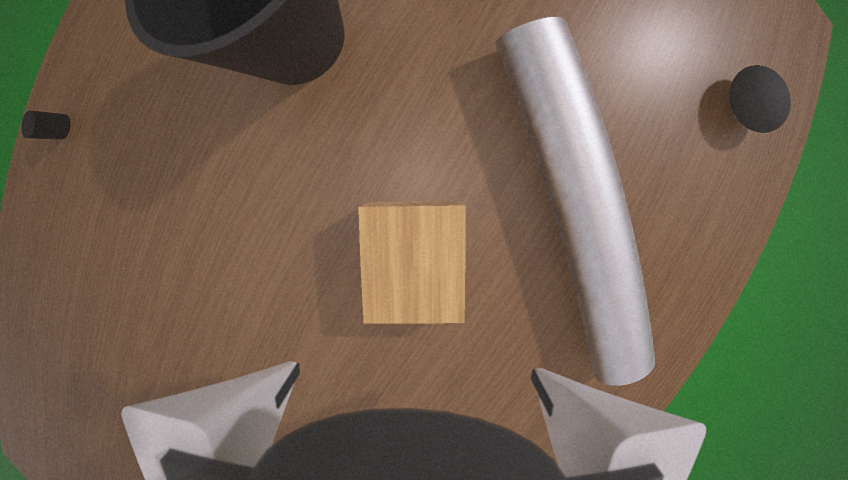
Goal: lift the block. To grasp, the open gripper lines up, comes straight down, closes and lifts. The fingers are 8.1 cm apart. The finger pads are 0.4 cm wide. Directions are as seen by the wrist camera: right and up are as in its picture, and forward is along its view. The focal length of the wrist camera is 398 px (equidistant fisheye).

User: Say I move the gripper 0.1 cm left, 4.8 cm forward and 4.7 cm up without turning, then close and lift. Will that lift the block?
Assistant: Yes
